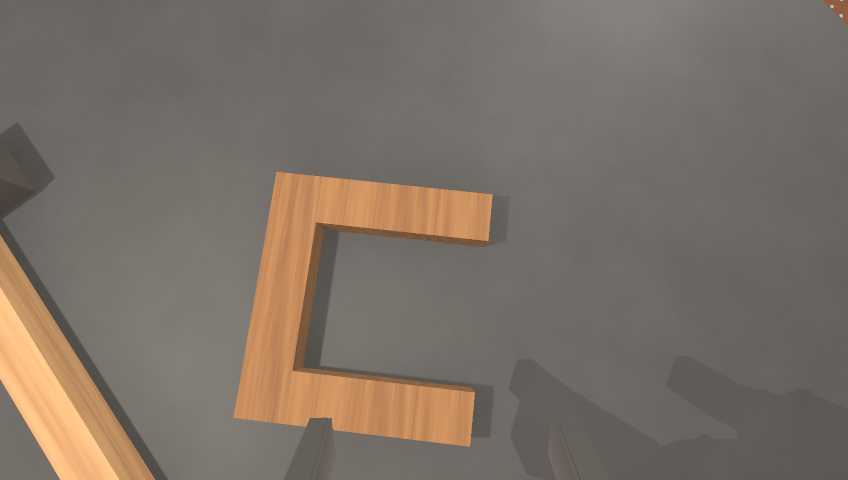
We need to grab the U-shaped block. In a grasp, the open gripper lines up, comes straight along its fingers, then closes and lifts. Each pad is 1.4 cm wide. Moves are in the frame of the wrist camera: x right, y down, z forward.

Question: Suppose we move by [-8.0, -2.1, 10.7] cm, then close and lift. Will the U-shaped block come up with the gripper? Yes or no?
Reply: Yes

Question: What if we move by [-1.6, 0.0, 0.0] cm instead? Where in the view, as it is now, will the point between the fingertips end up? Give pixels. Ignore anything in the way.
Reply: [383, 435]

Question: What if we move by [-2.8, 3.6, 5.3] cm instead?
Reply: [364, 471]

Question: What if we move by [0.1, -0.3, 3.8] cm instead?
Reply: [440, 382]
